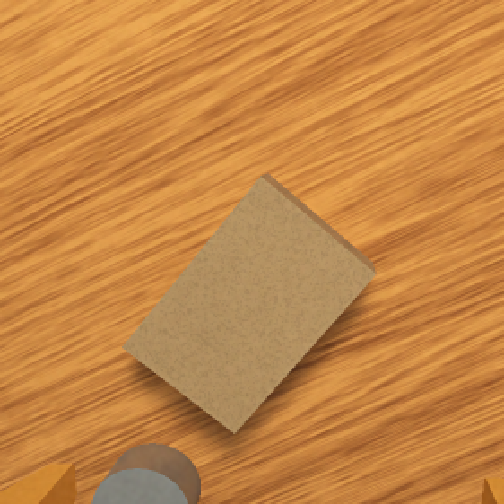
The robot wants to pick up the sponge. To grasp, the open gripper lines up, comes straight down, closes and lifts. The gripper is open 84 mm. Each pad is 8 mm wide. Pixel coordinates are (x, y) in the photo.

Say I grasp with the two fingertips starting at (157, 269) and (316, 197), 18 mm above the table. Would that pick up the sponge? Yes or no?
No
